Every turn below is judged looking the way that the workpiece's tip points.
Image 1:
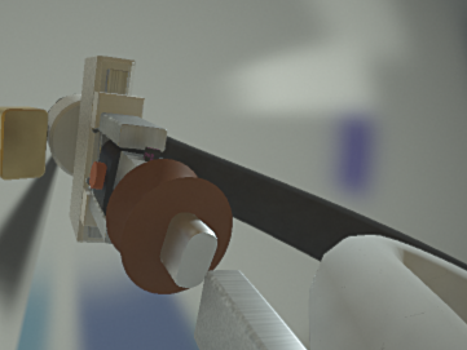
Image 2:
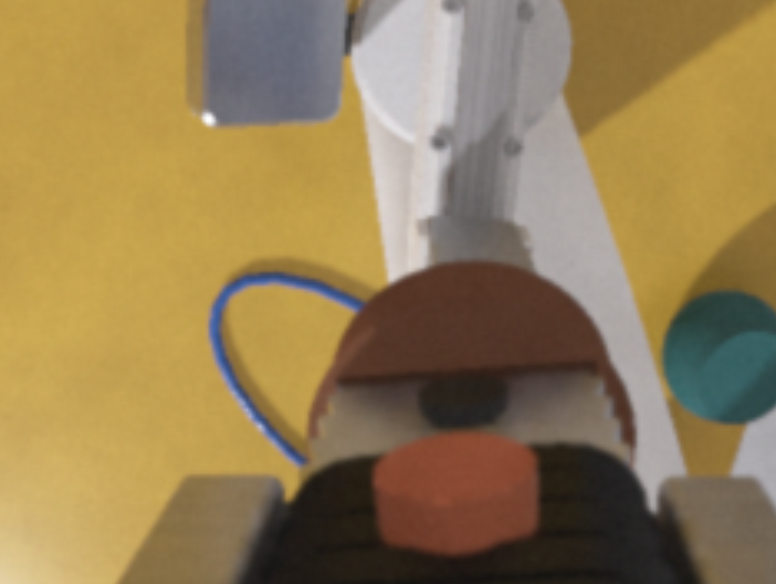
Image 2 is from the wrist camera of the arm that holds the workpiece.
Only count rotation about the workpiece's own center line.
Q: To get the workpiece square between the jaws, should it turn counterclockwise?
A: No
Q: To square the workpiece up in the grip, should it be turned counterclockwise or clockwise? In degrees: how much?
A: Clockwise, 4°
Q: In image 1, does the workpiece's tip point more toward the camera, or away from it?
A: Toward
